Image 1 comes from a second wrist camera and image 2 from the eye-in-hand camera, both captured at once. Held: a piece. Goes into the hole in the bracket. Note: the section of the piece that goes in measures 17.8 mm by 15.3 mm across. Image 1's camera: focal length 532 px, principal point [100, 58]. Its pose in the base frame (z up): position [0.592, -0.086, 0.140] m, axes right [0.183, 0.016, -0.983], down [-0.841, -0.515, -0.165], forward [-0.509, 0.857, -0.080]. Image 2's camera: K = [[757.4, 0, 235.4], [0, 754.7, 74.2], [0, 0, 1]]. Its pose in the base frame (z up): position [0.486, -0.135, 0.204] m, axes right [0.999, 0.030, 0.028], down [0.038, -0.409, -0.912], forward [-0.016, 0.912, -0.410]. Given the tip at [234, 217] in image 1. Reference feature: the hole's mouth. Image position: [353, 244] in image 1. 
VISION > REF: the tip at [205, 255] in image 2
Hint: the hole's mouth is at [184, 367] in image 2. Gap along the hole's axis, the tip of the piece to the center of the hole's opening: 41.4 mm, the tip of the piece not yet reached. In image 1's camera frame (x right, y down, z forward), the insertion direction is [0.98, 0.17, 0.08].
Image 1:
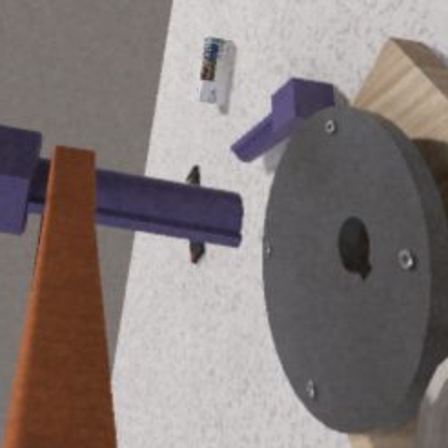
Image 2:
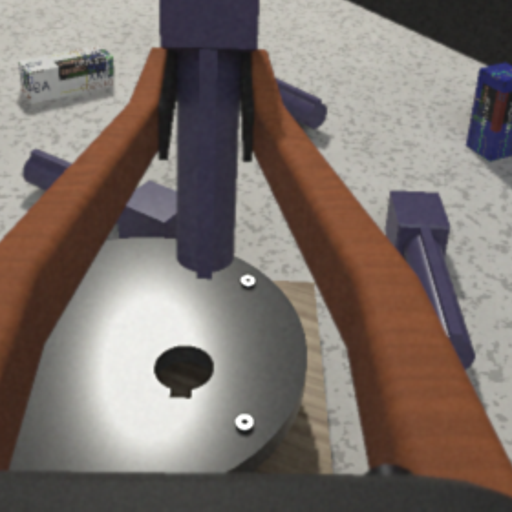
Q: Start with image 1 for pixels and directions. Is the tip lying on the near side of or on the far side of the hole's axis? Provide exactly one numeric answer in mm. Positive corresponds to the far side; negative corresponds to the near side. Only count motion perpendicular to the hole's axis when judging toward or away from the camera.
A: -5.2

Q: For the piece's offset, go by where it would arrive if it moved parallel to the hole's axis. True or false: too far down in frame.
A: False

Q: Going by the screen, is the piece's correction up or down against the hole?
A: The correction is down on the screen.

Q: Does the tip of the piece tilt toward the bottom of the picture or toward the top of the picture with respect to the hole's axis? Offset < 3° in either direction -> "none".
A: none

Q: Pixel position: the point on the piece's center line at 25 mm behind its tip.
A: [153, 203]

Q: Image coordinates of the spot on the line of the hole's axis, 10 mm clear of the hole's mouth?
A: [323, 240]

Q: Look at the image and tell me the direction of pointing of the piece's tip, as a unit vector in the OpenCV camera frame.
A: [0.98, 0.18, 0.05]

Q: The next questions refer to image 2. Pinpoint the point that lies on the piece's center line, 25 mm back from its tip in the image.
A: [206, 172]

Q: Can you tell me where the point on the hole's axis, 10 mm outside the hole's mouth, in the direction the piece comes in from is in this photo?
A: [184, 340]

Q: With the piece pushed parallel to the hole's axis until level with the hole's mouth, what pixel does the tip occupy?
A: [203, 372]

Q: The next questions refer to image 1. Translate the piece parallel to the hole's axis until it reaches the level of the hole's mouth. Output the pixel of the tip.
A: [363, 236]

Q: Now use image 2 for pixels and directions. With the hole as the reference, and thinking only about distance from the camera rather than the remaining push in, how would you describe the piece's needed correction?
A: Further from the camera

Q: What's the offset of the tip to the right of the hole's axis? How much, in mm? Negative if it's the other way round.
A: 5.6

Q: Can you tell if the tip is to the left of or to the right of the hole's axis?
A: Right
